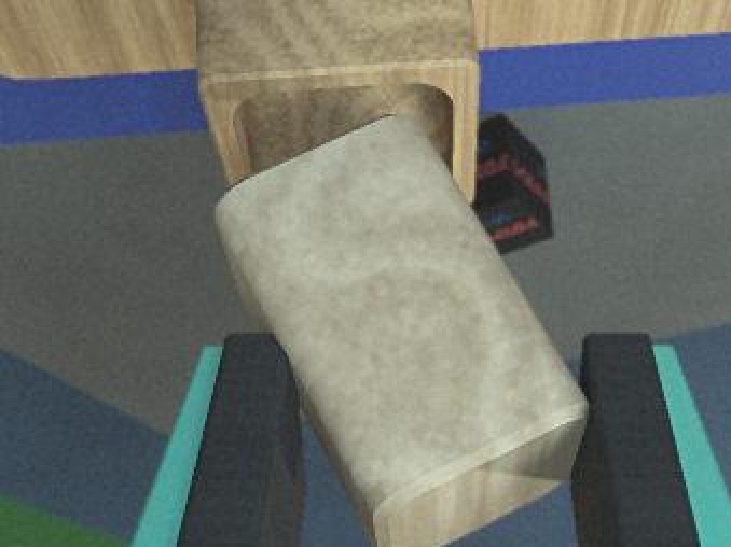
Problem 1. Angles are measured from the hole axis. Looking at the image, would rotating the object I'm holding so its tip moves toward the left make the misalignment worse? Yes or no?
Yes
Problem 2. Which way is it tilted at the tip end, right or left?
left
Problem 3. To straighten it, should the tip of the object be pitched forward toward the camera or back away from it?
The tip should be pitched forward toward the camera.
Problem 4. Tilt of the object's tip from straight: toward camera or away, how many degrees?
Away, 2°
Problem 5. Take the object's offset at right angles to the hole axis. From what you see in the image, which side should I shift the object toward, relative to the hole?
The right
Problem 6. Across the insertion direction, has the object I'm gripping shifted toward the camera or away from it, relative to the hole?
It has shifted toward the camera.
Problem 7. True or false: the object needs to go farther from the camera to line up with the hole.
True
